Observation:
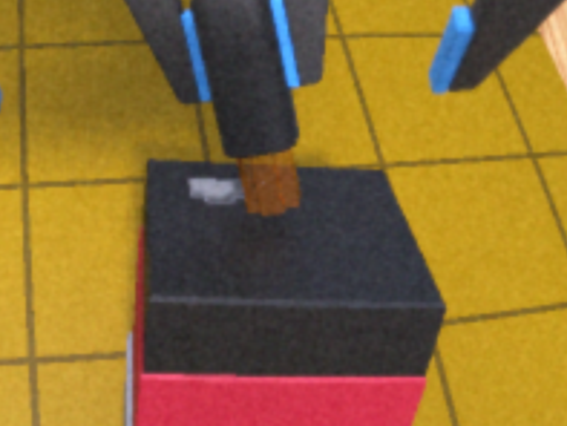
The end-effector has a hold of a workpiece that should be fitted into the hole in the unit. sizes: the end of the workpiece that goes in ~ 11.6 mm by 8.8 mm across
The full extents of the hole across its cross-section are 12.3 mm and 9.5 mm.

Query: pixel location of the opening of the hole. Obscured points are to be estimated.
(218, 188)
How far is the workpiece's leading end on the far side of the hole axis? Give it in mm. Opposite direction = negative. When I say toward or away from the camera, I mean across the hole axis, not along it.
-9.0
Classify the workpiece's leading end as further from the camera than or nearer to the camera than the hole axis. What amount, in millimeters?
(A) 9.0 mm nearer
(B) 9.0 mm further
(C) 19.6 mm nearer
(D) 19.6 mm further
A
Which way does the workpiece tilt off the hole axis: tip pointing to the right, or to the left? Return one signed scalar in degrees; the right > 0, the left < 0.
18
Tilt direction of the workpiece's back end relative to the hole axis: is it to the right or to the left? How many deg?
18° left
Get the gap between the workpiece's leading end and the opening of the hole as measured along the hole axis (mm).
3.2
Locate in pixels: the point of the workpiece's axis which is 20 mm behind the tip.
(257, 122)
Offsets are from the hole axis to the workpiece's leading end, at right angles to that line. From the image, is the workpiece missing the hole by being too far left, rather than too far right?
No
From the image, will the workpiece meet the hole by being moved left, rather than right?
Yes
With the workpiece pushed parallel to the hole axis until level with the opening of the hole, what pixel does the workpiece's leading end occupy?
(273, 215)
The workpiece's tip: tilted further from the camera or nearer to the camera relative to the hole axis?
nearer
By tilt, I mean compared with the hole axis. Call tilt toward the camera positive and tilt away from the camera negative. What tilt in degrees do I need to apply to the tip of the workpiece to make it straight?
-5°
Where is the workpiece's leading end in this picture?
(274, 204)
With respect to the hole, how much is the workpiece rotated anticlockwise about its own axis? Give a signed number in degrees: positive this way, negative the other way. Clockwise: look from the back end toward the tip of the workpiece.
-12
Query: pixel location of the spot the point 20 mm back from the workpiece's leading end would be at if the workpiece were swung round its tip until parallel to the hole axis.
(286, 125)
